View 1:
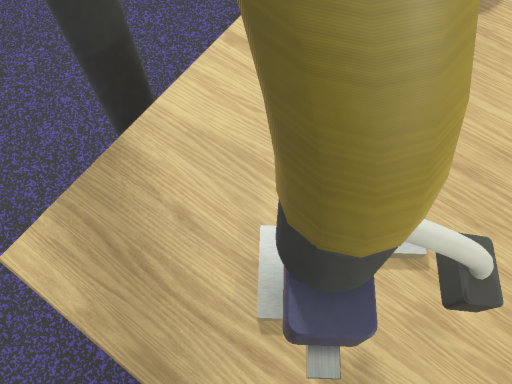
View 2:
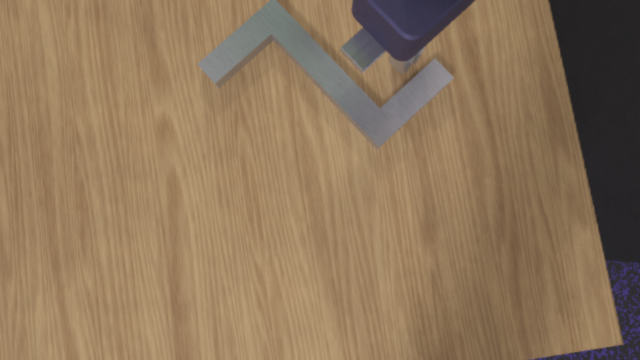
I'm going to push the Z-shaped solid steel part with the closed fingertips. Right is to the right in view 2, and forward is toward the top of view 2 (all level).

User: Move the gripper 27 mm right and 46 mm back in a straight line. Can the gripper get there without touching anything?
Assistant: No
